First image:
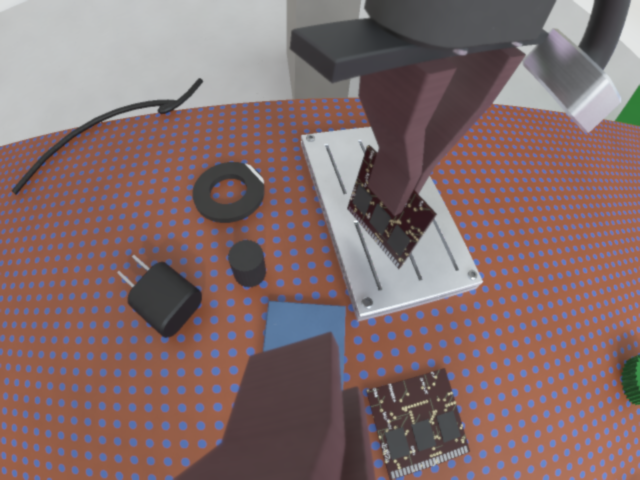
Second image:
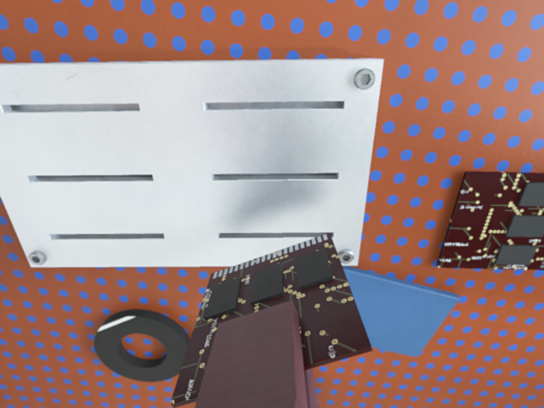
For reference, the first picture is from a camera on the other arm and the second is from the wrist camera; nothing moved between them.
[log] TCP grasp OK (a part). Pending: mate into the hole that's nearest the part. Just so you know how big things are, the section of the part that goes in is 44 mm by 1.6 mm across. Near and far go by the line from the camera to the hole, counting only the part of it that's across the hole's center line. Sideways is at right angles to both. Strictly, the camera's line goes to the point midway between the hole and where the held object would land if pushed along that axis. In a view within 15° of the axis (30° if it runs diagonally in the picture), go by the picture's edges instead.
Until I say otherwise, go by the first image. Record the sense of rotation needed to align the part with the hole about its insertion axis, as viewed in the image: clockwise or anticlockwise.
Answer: clockwise

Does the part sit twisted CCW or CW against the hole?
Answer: It sits twisted 21° CCW.

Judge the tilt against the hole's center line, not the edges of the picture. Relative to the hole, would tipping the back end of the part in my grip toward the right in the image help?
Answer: No

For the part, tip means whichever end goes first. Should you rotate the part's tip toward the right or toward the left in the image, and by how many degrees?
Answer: Toward the right, 4°

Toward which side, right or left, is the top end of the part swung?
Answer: right

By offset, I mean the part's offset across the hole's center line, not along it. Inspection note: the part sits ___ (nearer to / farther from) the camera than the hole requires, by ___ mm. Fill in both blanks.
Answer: Farther from, 2.2 mm

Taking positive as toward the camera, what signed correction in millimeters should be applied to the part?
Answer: +2.2 mm

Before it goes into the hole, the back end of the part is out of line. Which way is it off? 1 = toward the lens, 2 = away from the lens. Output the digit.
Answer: 2
